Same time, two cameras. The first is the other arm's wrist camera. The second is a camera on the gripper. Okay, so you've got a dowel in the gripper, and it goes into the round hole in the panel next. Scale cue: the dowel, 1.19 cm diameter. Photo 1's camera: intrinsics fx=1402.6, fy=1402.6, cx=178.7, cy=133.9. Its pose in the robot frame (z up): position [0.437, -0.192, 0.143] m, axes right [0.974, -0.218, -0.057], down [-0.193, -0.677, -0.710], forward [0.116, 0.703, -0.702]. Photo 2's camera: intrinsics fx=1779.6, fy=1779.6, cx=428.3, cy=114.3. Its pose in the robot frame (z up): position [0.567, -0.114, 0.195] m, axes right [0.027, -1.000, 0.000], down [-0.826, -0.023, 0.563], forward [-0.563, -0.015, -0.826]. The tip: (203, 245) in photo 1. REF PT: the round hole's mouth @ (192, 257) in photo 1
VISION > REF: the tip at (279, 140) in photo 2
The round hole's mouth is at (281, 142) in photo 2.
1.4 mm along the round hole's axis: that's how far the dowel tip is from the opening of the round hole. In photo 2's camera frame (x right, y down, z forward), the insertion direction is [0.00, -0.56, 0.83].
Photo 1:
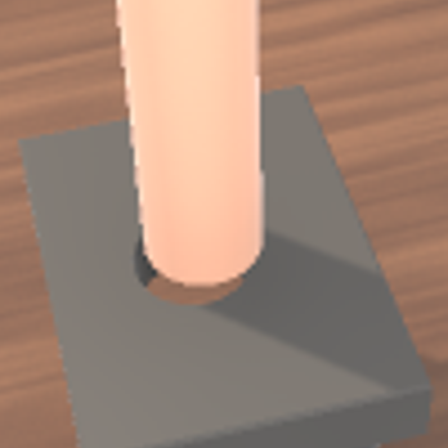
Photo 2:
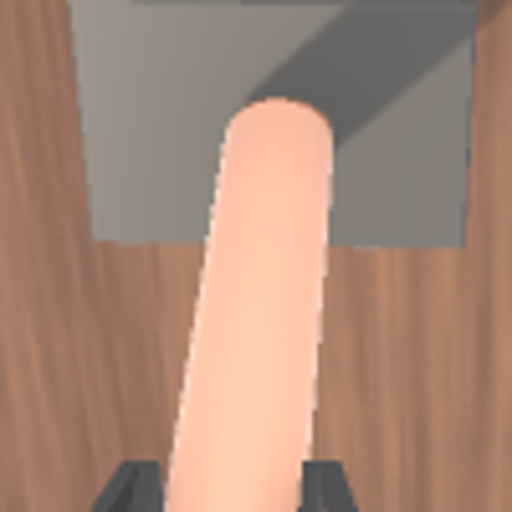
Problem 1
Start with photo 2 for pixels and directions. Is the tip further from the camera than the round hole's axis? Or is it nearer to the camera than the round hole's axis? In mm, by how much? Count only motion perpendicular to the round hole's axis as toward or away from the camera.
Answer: 1.2 mm nearer
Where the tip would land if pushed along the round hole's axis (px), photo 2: (280, 132)
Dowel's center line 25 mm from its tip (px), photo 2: (262, 286)
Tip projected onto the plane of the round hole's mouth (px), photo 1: (204, 254)

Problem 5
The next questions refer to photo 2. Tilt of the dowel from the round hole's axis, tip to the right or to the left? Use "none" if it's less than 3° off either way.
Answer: none
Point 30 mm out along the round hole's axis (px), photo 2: (259, 320)
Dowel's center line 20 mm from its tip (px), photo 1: (193, 102)
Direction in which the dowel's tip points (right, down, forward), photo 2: [0.00, -0.56, 0.83]

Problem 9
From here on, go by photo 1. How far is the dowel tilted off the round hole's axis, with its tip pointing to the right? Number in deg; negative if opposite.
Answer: 0

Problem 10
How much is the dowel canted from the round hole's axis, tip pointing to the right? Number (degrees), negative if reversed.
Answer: 0
